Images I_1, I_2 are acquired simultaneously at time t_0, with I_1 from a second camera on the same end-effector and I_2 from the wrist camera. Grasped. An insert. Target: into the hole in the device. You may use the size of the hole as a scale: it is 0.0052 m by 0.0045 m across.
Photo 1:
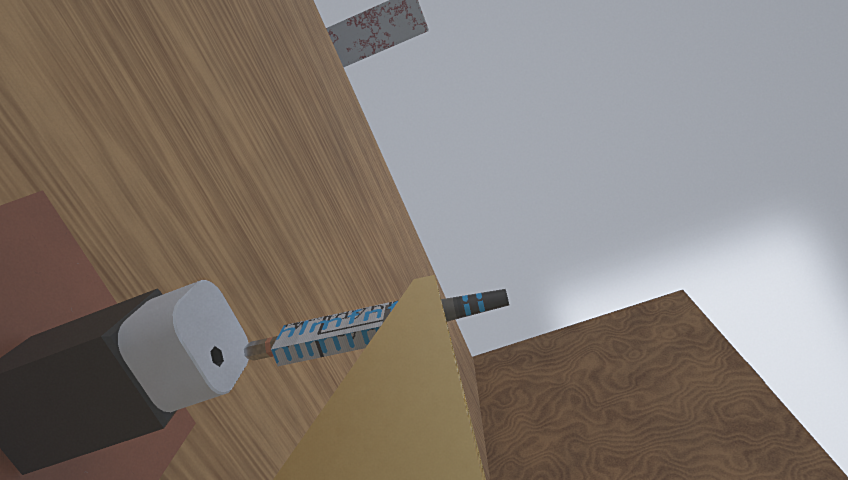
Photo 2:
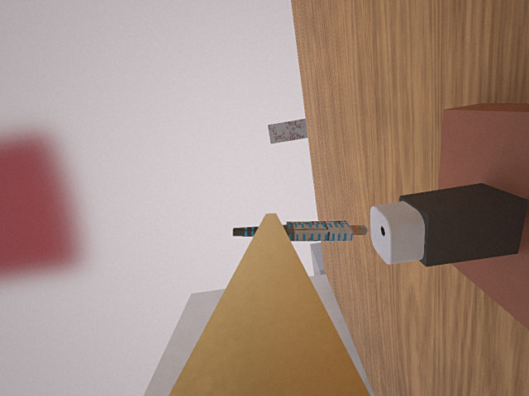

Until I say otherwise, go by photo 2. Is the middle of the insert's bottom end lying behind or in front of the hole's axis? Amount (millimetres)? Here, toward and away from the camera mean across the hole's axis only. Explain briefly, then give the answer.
Photo 2: leading end at (367, 230), hole at (382, 231)
Photo 1: leading end at (246, 352), hole at (217, 356)
Let g be the gap along the axis, d the offset away from photo 2's camera, and s the offset downward in photo 2
s ≈ -1.6 mm
In photo 2 it looks 6.4 mm out along the axis: 0.94 g + 0.34 d = 6.4
In photo 1 it looks 1.4 mm across the axis (down is positive): -0.81 d - 0.59 s = 1.4
Solving: g = 7.0 mm, d = -0.6 mm
Answer: In front, 0.6 mm

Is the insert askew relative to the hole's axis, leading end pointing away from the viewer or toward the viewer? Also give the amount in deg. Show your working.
If it were straight, the insert would be seen about 73° from end-on
It's seen about 70° from end-on
Its tail end leans 73 - 70 = 3° toward the viewer, so its leading end points away from the viewer
Answer: Away, 3°

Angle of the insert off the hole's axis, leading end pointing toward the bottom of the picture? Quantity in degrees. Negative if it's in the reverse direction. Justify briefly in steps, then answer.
Leading end at (367, 230)
50 mm back along its center line: (259, 231)
If it were straight, that would be at (261, 246)
The difference has a component of 14.3 px toward the top of the picture
At about 2.15 px/mm, that's 14.3 / 2.15 = 6.7 mm
Its tail end leans asin(6.7 / 50) = 8° that way, so its leading end points toward the bottom of the picture
Answer: 8
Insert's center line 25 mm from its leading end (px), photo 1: (348, 330)
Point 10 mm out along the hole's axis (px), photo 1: (254, 343)
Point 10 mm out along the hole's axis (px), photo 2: (361, 234)
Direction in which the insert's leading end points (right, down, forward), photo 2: [1.00, -0.02, -0.02]
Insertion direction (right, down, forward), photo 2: [0.99, -0.16, -0.04]
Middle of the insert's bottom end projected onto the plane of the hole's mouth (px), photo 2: (382, 227)
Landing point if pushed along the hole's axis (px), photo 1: (221, 361)
